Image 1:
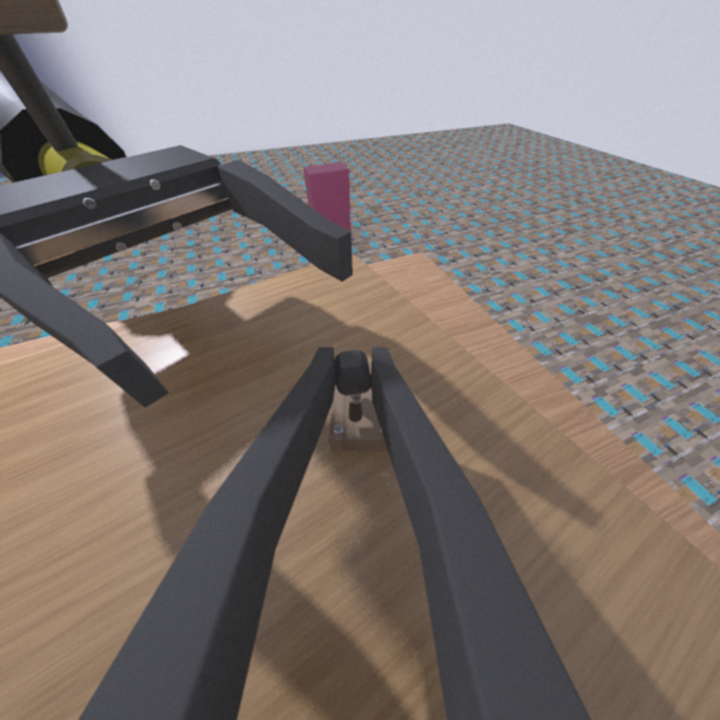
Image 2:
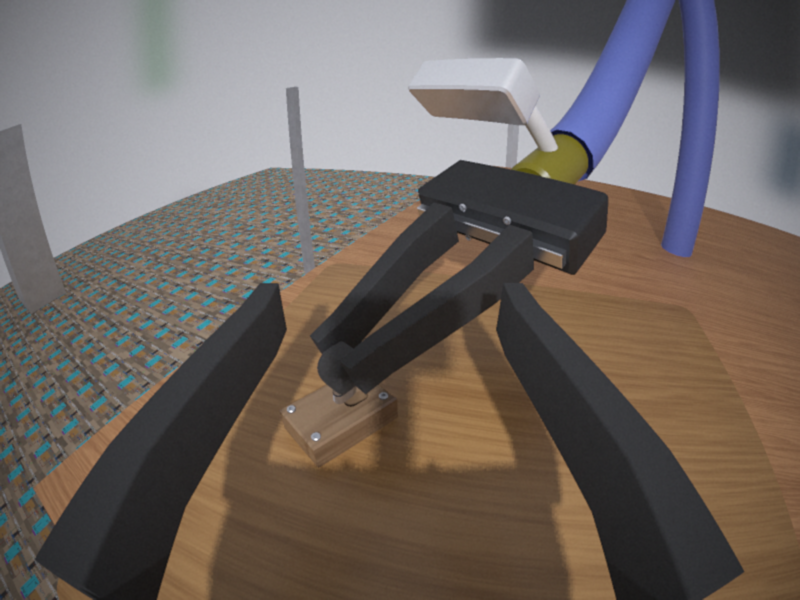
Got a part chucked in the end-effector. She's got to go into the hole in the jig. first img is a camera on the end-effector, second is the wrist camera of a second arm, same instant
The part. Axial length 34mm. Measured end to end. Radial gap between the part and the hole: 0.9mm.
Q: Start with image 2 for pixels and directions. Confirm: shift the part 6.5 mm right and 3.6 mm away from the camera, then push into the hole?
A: No. Tilt the part's upper end 2.2° left and 3.5° away from the camera, pivoting on its tip. Twist it 6.6° clockwise, as seen from its upper end. Then make that move, and slide it straight in.
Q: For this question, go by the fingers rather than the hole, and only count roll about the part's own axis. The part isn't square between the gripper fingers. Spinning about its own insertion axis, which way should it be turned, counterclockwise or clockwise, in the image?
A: clockwise
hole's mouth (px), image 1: (355, 410)
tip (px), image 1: (355, 394)
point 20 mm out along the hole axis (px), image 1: (355, 392)
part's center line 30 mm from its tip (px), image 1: (351, 363)
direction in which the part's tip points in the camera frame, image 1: [0.07, 0.64, 0.77]
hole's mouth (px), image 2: (356, 398)
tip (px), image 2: (344, 396)
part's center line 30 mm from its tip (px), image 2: (340, 356)
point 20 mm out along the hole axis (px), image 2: (352, 372)
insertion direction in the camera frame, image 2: [0.01, 0.86, 0.51]
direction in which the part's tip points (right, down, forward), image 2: [-0.03, 0.83, 0.55]
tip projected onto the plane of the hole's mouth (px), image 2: (345, 404)
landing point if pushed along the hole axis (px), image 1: (356, 400)
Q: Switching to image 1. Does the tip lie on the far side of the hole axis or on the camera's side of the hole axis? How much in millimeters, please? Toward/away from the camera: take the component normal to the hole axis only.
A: far side, 7.4 mm
